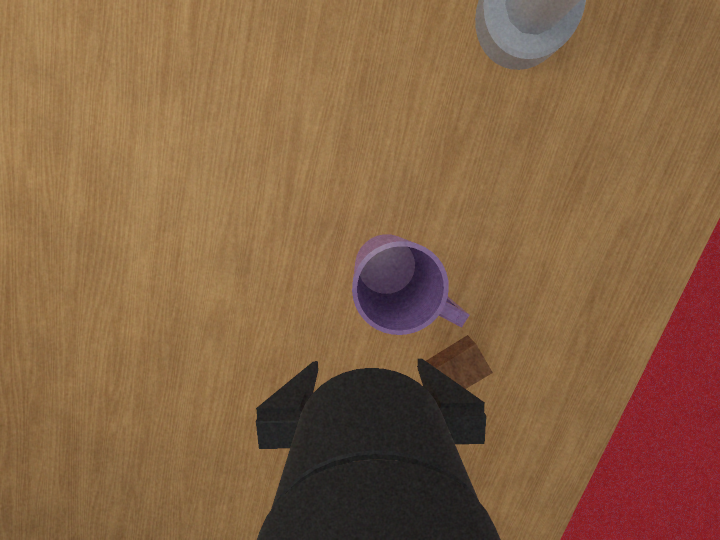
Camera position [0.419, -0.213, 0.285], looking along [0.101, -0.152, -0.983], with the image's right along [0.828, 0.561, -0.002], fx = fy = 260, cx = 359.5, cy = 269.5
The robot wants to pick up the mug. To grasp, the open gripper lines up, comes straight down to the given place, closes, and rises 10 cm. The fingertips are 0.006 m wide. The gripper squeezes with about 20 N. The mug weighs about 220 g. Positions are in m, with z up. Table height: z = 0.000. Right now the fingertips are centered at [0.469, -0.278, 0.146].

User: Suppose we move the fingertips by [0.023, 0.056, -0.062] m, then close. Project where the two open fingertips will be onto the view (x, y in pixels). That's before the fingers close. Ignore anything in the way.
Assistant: [393, 284] and [466, 282]

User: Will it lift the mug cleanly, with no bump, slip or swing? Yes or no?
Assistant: Yes

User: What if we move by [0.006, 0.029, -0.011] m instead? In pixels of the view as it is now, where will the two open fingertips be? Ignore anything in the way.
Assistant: [354, 324] and [449, 322]

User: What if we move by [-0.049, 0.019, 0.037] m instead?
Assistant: [229, 318] and [369, 314]
